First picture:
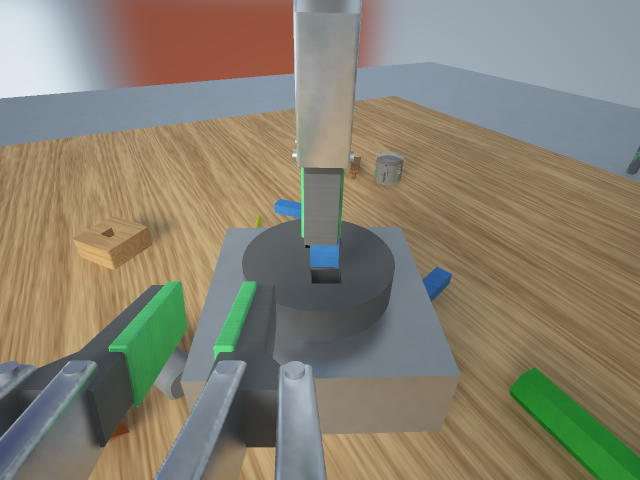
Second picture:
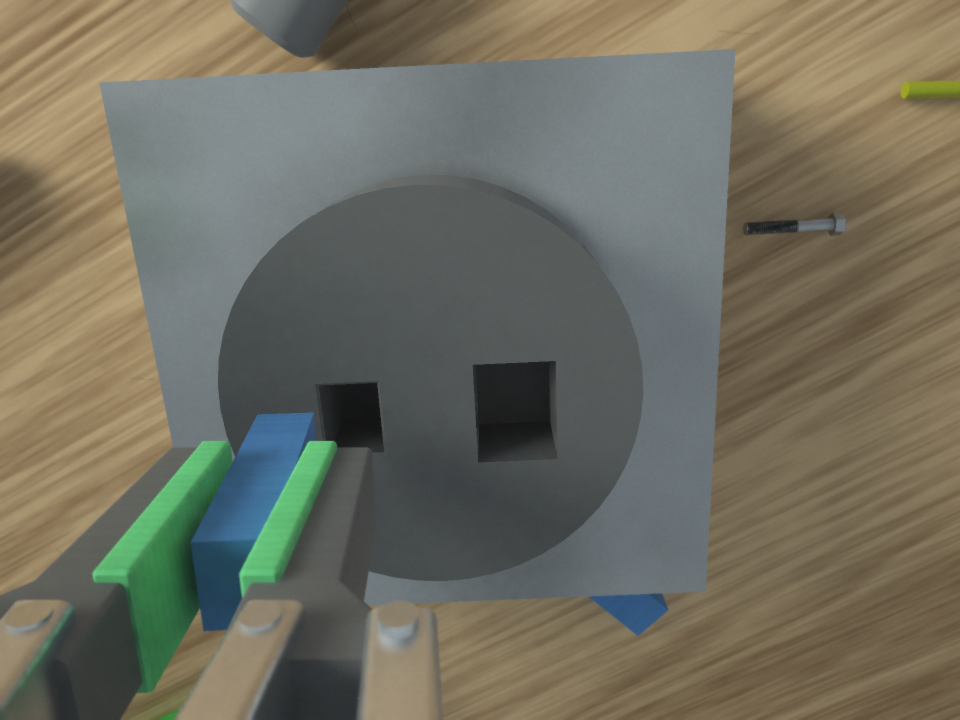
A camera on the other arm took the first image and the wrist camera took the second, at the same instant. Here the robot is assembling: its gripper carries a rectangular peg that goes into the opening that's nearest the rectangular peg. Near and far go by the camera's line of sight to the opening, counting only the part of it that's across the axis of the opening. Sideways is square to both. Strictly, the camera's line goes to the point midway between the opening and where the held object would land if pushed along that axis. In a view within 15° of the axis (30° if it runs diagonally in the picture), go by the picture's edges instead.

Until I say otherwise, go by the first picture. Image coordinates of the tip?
(324, 261)

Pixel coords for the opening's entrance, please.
(326, 275)

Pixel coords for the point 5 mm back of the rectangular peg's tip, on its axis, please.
(324, 253)

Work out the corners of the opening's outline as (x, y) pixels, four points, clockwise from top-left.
(311, 268), (339, 268), (341, 282), (312, 282)

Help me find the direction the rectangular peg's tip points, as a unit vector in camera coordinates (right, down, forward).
[-0.02, 0.87, 0.49]

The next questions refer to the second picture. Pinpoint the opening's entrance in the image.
(351, 420)

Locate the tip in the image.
(288, 447)

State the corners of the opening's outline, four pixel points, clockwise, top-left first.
(318, 386), (376, 383), (383, 453), (327, 455)

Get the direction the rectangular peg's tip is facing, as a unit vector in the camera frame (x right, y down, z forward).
[-0.09, -0.32, 0.94]

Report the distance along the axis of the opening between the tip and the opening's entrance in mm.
17.8 mm

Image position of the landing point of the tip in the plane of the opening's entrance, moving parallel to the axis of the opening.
(308, 413)

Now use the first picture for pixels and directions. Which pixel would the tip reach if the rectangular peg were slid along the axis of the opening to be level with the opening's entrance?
(323, 286)

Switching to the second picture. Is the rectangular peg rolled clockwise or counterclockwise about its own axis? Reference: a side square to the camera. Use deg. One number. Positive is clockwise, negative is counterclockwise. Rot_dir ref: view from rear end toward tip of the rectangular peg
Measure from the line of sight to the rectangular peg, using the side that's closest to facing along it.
-23

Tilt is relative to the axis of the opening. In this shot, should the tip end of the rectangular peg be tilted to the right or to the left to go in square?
It should be tilted to the right.

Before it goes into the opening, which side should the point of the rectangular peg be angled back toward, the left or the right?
It should be angled back toward the right.

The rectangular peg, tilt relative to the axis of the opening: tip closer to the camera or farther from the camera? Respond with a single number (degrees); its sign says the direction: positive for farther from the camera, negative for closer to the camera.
2

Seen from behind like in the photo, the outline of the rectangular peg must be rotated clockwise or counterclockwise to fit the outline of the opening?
counterclockwise

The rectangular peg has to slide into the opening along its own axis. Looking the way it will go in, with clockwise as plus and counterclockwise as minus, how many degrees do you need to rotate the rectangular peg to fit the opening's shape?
-3°
